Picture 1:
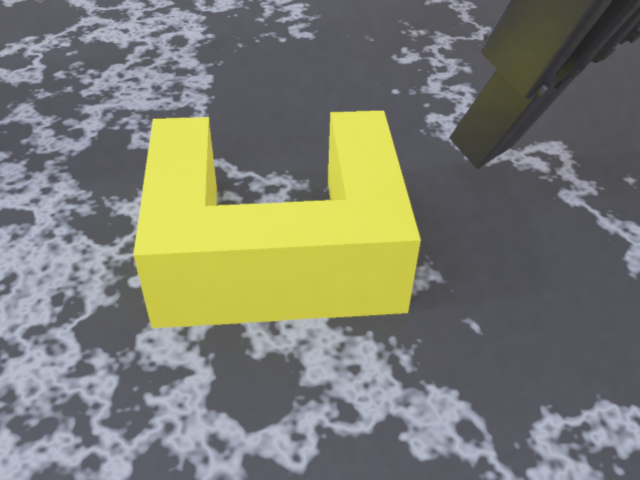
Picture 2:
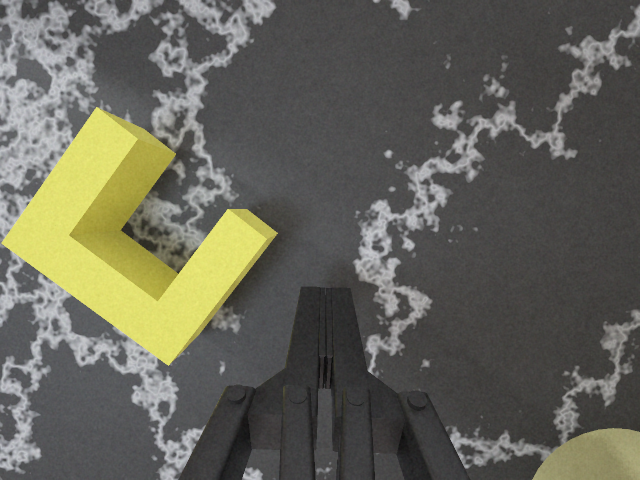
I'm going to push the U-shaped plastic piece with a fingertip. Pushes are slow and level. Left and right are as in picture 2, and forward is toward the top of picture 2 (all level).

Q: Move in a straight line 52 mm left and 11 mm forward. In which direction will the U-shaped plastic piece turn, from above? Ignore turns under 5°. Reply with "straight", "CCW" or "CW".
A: straight

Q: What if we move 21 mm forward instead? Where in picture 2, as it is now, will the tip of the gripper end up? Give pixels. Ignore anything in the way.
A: (325, 249)

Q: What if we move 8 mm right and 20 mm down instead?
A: (342, 289)

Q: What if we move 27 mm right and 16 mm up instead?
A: (402, 316)

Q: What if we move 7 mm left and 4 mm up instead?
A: (305, 305)

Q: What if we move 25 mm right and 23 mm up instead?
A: (402, 322)
